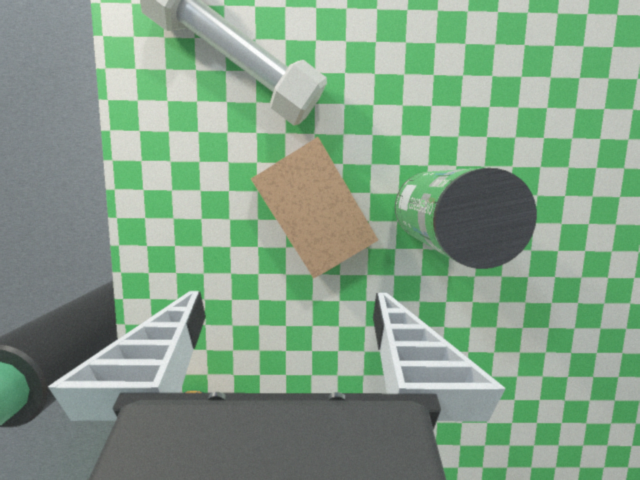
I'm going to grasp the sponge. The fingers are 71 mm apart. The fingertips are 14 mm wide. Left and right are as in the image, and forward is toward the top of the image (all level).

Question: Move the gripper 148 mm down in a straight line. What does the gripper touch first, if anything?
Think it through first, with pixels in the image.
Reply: Path of the gripper's tip: (289, 304) to (301, 243)
Height above the table: 210 mm to 62 mm
Nothing is in the way.
Answer: Nothing
